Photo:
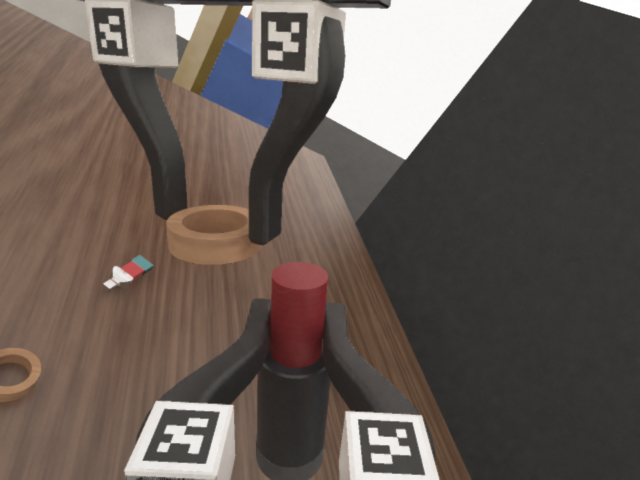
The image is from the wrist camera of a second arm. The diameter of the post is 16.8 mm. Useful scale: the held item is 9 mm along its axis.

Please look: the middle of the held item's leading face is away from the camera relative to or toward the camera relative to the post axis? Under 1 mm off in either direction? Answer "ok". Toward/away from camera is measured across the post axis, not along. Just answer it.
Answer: away
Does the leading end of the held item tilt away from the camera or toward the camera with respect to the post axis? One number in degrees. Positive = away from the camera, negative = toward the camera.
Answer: 0
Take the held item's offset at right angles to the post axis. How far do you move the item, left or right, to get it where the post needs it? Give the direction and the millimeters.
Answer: 26.1 mm right
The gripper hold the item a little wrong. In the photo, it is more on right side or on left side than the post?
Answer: Left side
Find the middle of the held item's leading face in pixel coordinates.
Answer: [216, 244]
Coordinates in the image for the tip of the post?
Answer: [300, 274]
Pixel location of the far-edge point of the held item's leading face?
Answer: [220, 226]
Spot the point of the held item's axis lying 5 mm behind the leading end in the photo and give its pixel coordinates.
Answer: [215, 230]
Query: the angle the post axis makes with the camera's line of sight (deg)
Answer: 61 deg
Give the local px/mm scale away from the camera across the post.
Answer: 1.7
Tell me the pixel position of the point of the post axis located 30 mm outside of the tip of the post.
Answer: [305, 176]
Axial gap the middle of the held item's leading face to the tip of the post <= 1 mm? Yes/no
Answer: yes
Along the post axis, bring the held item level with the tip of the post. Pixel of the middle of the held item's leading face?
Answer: [216, 244]
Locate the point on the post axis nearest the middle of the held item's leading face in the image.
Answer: [300, 274]
